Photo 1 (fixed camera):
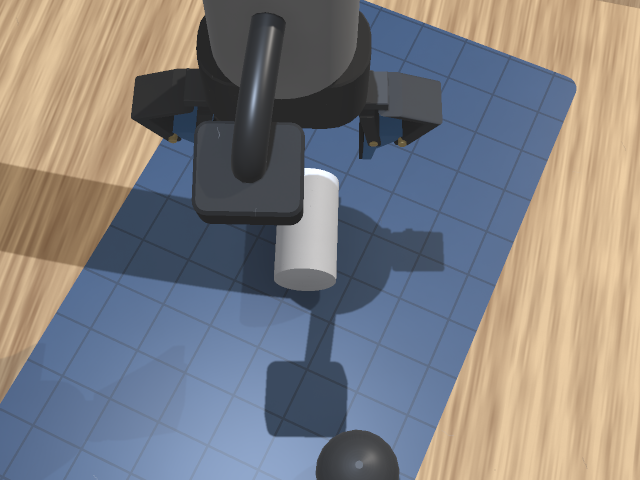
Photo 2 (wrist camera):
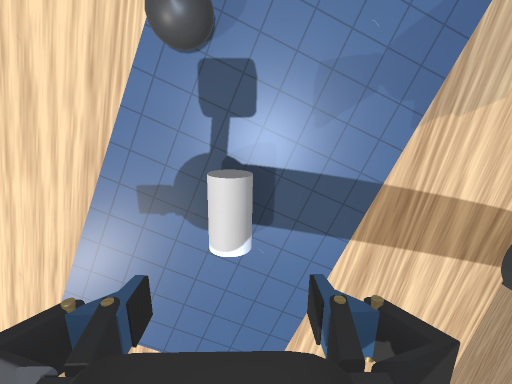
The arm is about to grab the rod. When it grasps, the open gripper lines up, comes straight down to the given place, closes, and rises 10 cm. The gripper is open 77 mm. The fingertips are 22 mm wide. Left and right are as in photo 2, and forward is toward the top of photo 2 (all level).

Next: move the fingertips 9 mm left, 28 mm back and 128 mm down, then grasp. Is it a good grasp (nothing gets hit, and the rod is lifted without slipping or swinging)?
Yes

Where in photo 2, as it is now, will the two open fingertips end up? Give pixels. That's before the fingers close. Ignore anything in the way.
[193, 236] and [270, 235]

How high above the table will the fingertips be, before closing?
8 mm
